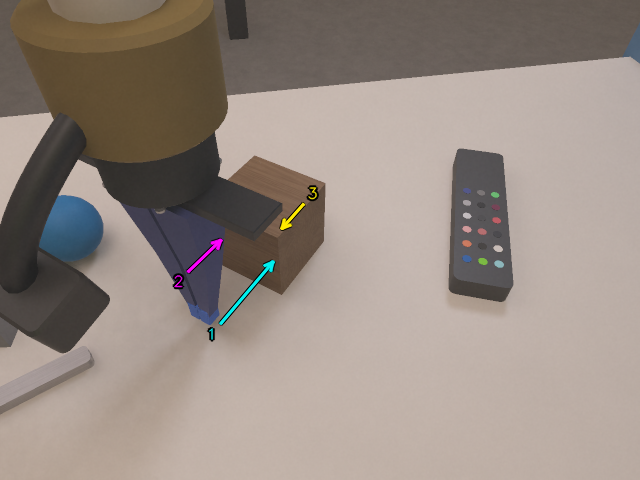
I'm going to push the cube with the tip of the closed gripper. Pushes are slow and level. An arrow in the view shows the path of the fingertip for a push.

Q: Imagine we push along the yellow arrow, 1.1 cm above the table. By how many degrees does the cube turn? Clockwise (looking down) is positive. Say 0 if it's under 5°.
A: 0

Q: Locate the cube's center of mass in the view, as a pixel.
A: (267, 224)
